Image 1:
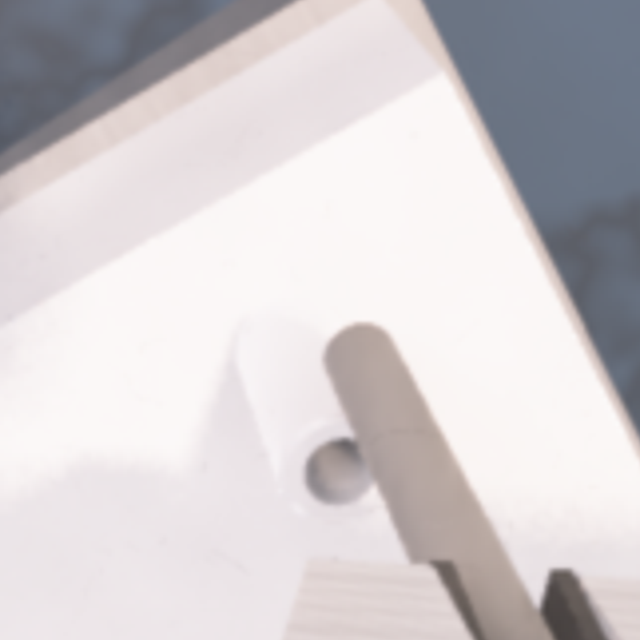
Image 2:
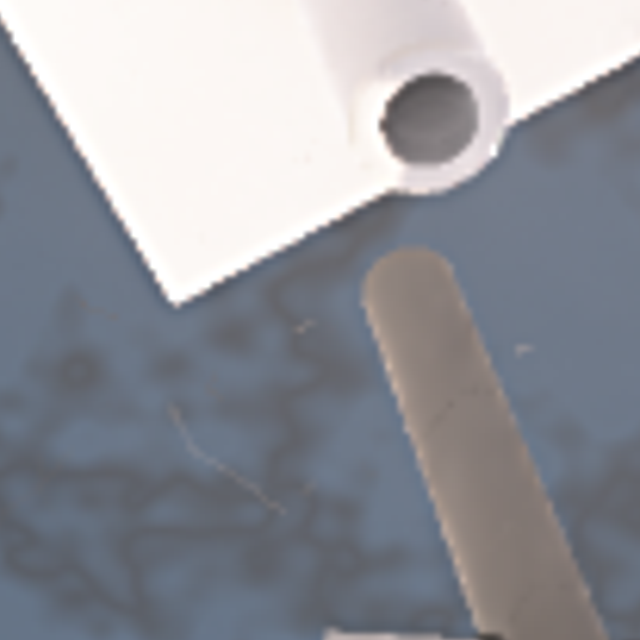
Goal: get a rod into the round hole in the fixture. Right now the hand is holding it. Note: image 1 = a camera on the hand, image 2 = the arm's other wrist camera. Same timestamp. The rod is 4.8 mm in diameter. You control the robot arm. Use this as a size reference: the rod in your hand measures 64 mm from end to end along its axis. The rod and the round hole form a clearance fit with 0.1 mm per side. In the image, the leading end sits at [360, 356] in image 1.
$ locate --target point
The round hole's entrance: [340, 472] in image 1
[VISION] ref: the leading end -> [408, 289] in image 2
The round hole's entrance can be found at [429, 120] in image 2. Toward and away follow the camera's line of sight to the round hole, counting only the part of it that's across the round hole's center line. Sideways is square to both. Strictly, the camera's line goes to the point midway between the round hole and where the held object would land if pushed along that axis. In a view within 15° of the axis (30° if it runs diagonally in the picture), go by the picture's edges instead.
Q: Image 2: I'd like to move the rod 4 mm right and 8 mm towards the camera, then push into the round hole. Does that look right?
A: Yes. It's already straight, so go ahead.
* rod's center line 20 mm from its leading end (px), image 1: [426, 493]
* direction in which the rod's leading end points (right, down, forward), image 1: [-0.03, -0.47, 0.88]
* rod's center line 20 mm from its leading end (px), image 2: [484, 486]
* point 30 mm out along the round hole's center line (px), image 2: [562, 411]
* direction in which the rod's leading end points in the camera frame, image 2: [-0.02, -0.56, 0.83]
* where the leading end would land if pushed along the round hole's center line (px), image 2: [404, 279]
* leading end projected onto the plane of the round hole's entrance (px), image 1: [356, 350]
